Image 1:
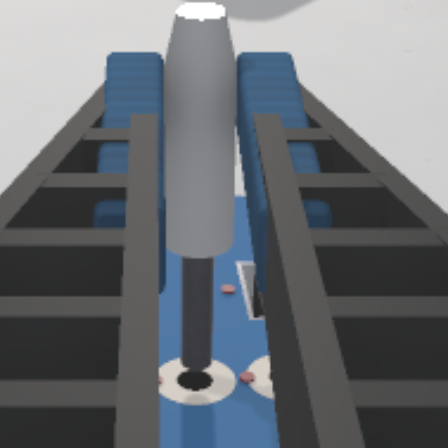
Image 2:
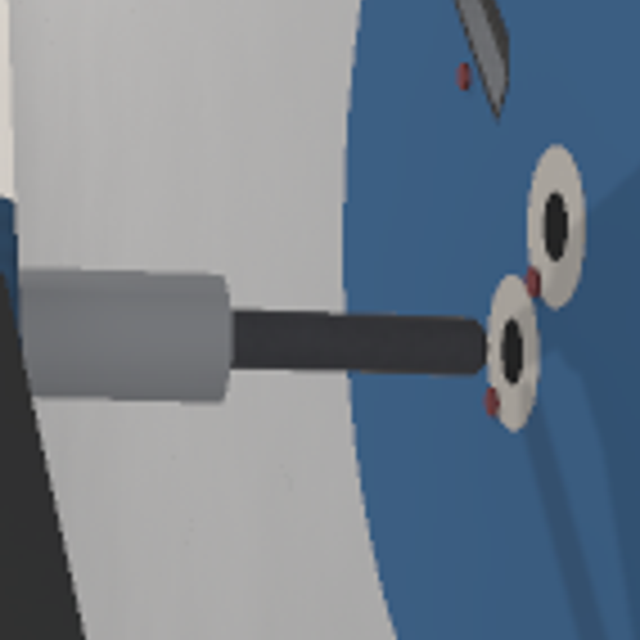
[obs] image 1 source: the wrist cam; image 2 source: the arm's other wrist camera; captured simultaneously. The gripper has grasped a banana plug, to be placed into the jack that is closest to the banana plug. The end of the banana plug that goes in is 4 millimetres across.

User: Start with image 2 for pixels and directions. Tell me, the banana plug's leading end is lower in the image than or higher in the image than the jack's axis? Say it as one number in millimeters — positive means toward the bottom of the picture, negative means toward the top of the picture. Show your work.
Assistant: Tip at [481, 346], jack at [512, 351]
Gap along the axis ≈ 2.2 mm
Pushed straight in, it lands at [512, 348]
Its miss has a component of 3.7 px toward the top of the picture
Scale that way ≈ 14.93 px/mm
Offset = 3.7 / 14.93 = 0.2 mm
Answer: -0.2
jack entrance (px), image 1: [194, 380]
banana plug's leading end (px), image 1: [196, 365]
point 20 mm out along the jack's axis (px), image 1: [197, 241]
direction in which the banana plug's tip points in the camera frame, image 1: [0.00, 0.93, 0.37]
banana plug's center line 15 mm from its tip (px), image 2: [263, 339]
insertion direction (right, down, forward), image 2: [1.00, 0.05, 0.05]
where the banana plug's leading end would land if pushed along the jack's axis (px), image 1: [196, 379]
